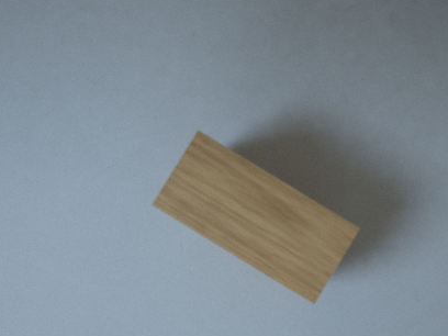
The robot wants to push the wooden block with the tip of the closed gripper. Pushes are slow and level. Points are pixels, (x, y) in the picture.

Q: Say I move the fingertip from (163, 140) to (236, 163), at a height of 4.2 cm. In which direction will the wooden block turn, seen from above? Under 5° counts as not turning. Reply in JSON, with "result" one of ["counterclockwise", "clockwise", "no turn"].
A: {"result": "clockwise"}
